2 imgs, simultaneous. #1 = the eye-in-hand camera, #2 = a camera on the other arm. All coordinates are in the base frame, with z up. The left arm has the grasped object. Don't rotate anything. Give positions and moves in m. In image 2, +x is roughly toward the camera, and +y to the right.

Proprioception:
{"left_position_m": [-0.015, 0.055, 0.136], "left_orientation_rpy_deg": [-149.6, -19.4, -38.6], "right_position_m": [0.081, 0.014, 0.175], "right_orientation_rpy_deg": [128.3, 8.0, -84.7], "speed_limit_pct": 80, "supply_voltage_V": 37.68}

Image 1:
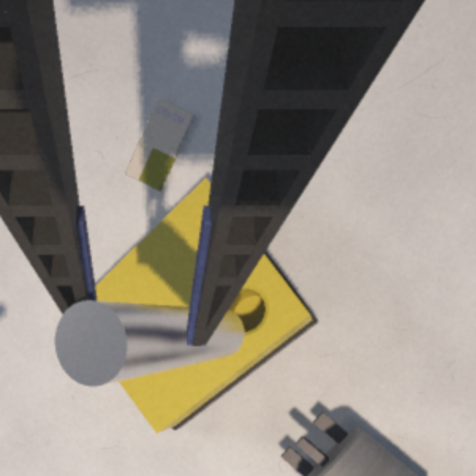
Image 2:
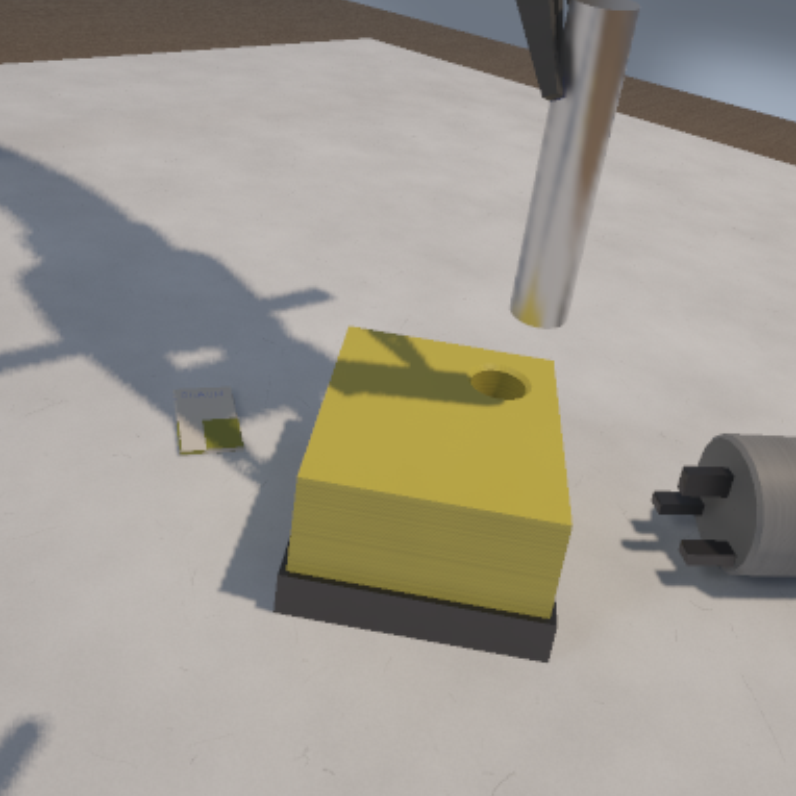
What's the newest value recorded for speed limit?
80%

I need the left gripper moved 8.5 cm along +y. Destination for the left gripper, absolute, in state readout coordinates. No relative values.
[-0.015, 0.140, 0.136]
